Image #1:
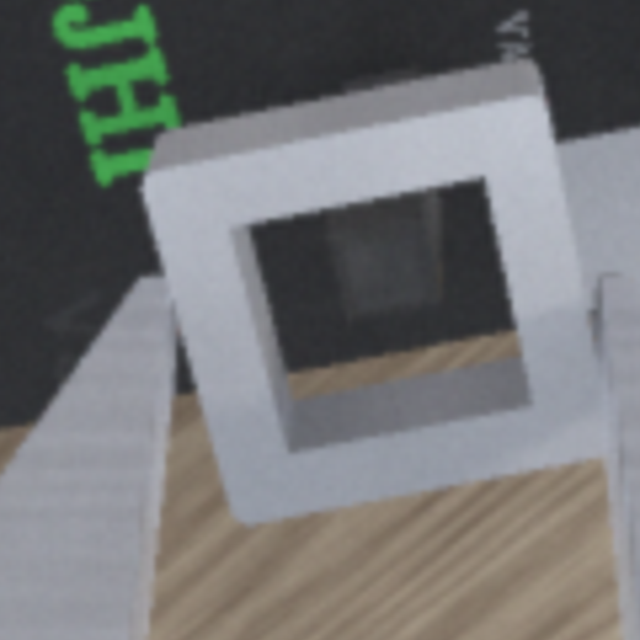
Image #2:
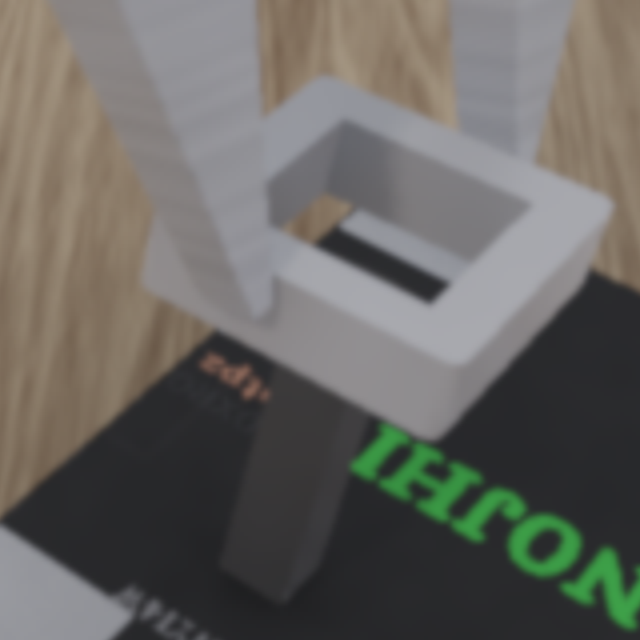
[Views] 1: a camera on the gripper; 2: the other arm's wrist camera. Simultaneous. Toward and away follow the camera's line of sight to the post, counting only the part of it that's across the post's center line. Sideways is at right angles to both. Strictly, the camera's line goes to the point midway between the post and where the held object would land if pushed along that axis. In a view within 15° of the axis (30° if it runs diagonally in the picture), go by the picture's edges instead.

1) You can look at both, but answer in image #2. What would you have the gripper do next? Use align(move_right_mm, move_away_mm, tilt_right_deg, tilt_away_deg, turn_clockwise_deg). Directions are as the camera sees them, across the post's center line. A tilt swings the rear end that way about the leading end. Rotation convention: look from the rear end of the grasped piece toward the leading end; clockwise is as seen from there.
align(-0.4, 0.2, 1, 0, 0)

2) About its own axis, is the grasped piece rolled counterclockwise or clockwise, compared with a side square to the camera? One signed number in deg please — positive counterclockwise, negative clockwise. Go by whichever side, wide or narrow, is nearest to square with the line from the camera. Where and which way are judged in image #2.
-20

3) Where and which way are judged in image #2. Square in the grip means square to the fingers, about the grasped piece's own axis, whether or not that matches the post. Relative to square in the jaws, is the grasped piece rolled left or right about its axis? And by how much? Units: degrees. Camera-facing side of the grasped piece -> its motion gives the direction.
12 degrees right

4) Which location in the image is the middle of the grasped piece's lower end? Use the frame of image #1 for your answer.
(384, 270)

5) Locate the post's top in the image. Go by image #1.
(385, 274)

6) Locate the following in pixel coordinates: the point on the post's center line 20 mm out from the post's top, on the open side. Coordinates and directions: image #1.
(382, 398)

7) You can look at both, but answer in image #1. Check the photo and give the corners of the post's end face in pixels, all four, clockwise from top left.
(343, 249), (412, 236), (426, 299), (358, 312)

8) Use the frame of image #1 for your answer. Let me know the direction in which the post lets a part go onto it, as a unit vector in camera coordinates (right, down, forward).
[-0.02, -0.35, 0.94]

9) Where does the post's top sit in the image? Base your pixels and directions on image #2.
(356, 282)

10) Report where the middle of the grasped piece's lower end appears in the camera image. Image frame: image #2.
(362, 282)

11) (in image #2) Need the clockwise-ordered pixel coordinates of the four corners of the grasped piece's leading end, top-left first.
(134, 285), (304, 146), (587, 278), (432, 447)

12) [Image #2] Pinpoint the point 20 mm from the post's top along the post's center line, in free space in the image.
(416, 86)

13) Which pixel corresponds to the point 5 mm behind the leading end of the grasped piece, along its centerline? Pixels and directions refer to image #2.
(375, 236)

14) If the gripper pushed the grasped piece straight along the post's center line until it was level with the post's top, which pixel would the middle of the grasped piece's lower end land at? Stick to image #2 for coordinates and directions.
(361, 285)

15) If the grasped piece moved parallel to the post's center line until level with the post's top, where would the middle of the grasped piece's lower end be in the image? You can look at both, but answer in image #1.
(384, 268)
